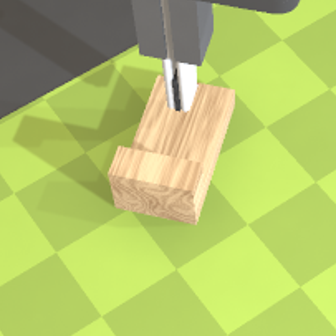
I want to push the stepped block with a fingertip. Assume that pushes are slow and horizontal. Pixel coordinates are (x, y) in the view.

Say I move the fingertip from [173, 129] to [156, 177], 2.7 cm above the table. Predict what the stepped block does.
It slides along with almost no turn.
